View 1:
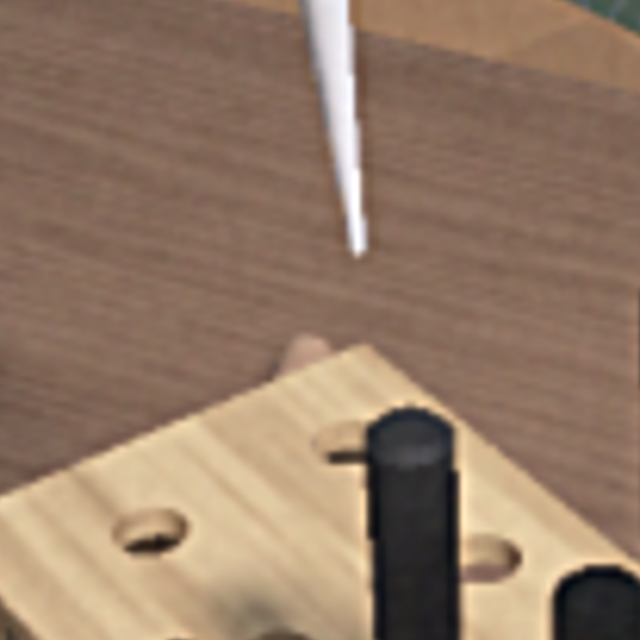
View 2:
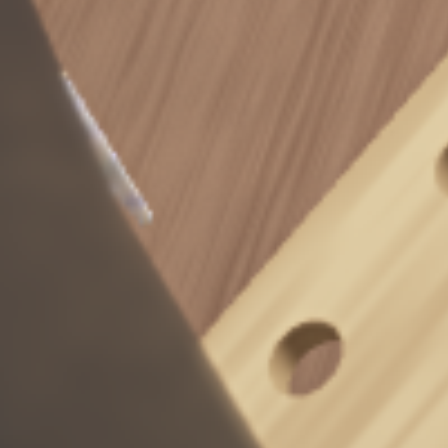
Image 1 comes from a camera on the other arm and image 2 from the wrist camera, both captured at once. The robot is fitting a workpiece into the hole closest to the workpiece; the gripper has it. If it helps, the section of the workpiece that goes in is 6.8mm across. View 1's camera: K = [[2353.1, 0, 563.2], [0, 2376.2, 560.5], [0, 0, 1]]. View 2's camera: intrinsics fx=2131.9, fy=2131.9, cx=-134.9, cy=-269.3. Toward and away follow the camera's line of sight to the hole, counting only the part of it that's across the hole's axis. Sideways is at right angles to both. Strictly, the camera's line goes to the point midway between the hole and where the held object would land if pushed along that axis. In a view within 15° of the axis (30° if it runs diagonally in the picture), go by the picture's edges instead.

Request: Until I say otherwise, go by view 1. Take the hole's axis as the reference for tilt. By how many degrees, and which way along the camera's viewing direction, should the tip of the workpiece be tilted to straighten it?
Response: 9° toward the camera
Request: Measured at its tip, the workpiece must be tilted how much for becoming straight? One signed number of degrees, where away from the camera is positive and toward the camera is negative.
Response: -9°
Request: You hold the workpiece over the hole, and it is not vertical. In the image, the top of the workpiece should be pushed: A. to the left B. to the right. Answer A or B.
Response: B
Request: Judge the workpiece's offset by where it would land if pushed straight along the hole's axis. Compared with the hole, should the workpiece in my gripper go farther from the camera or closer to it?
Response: It should go closer to the camera.
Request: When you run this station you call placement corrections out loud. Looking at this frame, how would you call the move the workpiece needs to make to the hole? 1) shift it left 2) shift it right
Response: 1
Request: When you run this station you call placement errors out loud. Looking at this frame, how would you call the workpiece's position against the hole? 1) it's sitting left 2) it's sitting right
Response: 2
